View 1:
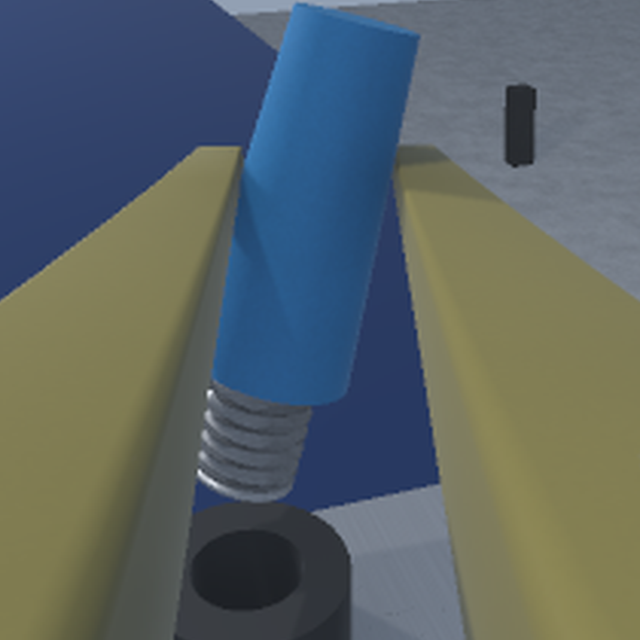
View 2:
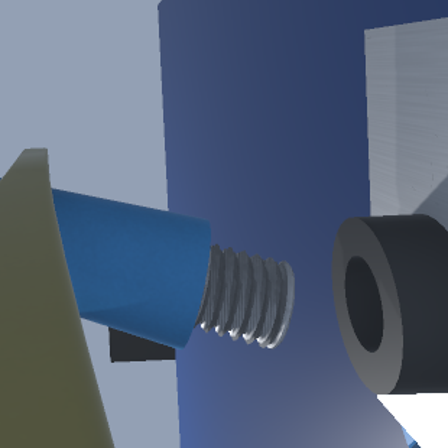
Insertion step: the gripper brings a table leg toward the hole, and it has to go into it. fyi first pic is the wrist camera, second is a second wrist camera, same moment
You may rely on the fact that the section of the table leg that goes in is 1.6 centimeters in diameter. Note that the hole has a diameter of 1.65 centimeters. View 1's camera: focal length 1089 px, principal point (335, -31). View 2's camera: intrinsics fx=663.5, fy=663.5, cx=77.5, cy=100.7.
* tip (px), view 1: (240, 473)
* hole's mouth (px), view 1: (247, 568)
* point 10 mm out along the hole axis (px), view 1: (246, 505)
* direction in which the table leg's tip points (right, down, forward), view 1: [-0.25, 0.97, 0.02]
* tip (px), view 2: (280, 305)
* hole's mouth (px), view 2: (362, 303)
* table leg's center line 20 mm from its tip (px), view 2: (172, 277)
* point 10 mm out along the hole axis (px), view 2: (306, 305)
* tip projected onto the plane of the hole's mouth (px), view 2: (359, 301)
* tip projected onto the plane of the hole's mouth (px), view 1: (242, 561)
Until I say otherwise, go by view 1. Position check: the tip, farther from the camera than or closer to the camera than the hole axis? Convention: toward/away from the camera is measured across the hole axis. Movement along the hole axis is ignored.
farther
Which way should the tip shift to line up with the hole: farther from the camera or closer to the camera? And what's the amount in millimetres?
2 mm closer
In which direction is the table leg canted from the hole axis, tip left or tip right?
left
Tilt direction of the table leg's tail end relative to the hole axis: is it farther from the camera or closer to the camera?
farther
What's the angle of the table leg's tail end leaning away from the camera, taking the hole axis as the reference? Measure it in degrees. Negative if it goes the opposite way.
7
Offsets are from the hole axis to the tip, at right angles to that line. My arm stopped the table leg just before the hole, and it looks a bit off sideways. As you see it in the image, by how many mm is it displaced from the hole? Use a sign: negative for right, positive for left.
+1 mm
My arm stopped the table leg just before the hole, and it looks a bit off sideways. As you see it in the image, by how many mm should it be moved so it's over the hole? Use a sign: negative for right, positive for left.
-1 mm
